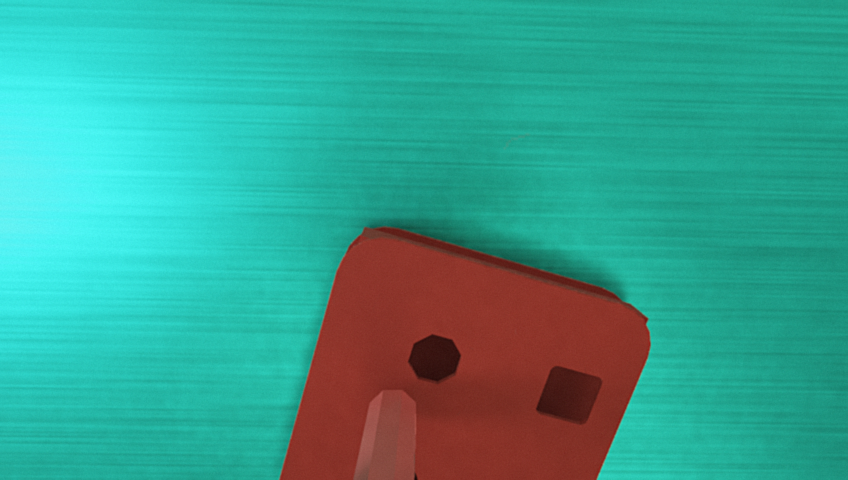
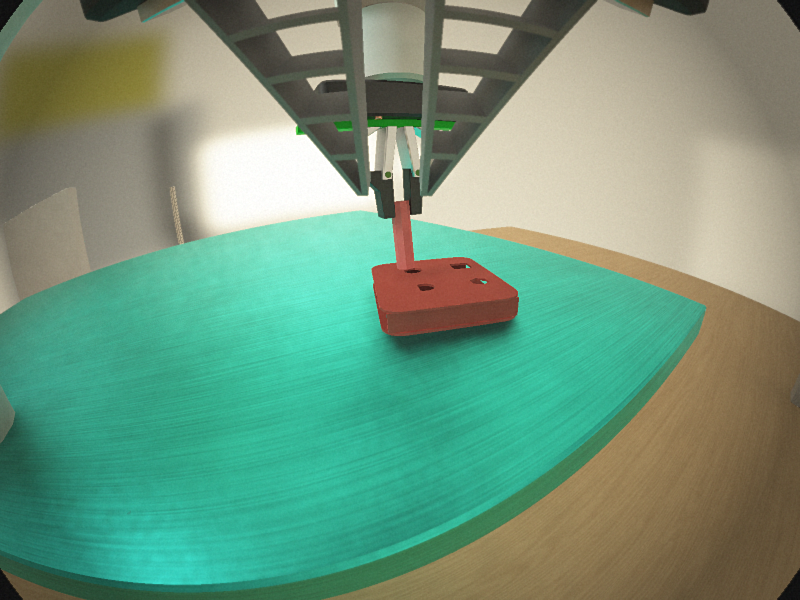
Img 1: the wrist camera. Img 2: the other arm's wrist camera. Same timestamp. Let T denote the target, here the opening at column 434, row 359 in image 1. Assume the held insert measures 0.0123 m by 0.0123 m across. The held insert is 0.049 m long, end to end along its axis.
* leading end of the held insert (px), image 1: (393, 411)
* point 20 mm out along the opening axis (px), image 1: (438, 396)
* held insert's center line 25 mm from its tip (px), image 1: (386, 469)
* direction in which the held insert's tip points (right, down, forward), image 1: [0.00, -0.18, 0.98]
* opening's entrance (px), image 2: (413, 270)
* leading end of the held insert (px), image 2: (406, 267)
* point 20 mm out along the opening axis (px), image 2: (411, 245)
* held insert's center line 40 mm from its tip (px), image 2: (400, 213)
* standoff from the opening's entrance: 7.4 mm
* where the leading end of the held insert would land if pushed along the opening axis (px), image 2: (406, 276)
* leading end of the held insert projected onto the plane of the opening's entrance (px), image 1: (394, 397)

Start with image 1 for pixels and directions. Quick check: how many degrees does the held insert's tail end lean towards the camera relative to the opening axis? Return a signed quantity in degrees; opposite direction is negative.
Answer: 2

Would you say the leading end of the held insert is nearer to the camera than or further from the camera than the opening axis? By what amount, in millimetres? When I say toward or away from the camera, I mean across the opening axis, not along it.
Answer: further, 11.4 mm

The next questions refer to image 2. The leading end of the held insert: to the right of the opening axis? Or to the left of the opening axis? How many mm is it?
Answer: left, 5.3 mm
